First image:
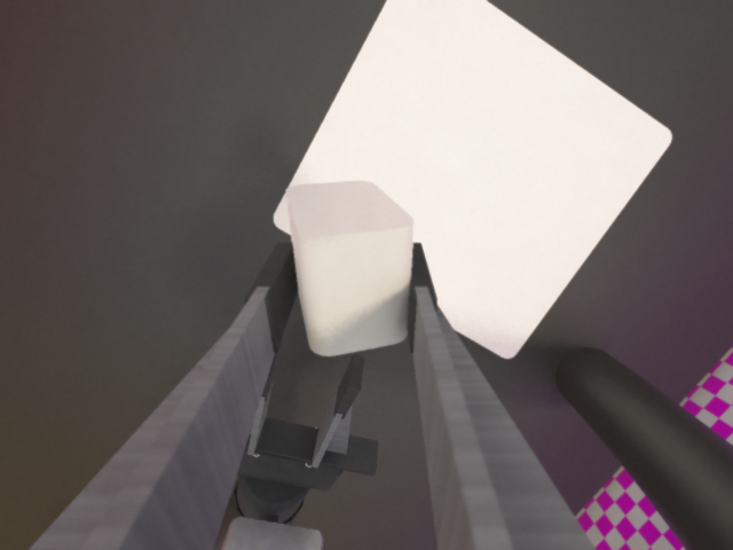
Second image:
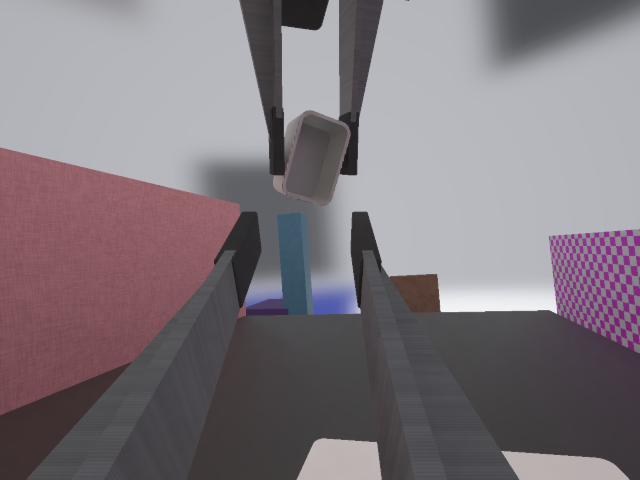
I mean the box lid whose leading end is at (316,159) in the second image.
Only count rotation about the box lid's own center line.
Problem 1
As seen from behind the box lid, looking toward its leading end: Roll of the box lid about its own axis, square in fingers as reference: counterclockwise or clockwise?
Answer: Counterclockwise
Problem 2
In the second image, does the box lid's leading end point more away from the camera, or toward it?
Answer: Toward
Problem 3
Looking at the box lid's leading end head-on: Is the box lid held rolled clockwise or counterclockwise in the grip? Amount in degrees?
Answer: 16° clockwise
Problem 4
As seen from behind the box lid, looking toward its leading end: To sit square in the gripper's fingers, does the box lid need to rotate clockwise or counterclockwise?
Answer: Clockwise
